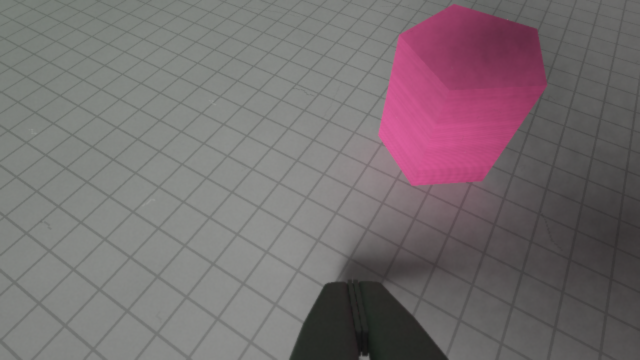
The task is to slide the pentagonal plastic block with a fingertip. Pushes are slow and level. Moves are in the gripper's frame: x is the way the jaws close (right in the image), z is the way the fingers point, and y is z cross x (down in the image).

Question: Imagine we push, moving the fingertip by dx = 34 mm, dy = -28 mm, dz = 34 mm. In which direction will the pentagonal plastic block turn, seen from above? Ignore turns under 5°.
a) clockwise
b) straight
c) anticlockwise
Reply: b
